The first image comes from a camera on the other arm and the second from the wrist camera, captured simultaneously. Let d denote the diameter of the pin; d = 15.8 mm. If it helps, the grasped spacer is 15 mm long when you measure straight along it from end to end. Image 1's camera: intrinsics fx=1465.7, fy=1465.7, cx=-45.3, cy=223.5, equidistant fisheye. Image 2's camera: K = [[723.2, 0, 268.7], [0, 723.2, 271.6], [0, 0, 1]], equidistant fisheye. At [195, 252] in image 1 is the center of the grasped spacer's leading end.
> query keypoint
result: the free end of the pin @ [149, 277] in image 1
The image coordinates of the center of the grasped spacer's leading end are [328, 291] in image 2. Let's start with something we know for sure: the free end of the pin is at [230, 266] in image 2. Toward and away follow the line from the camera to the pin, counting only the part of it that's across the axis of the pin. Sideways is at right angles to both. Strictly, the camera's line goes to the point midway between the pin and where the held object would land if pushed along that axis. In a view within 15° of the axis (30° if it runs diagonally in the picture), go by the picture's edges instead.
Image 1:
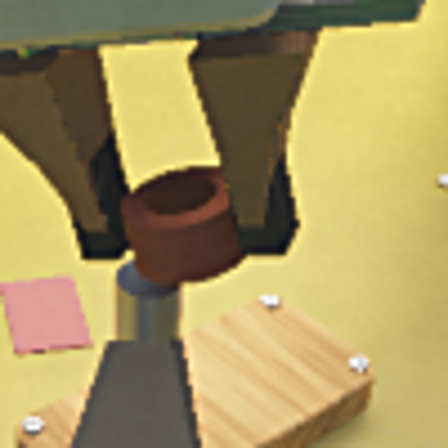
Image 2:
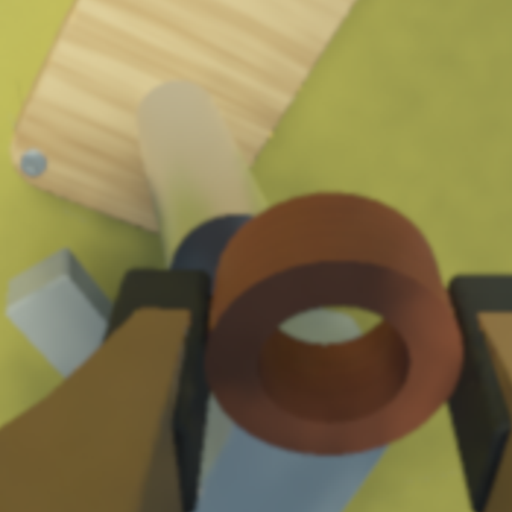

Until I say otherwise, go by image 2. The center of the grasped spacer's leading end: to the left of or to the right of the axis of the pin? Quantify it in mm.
right, 10 mm
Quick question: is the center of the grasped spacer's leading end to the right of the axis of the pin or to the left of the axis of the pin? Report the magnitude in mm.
right, 10 mm
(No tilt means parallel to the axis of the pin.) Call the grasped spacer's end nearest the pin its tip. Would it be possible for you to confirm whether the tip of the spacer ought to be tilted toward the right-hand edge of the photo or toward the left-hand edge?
It ought to be tilted toward the left-hand edge.
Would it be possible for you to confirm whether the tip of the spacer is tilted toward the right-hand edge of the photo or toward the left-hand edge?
It is tilted toward the right-hand edge.
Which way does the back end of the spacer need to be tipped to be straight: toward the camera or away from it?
The back end needs to be tipped away from the camera.
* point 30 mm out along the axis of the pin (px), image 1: [152, 165]
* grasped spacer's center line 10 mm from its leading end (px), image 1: [185, 213]
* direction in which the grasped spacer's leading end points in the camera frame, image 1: [0.28, 0.85, 0.43]
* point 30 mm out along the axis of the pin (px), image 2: [293, 433]
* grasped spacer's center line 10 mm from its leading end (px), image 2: [332, 342]
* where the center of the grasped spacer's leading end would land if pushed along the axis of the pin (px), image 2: [306, 251]
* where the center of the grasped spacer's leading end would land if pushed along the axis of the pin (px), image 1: [193, 285]
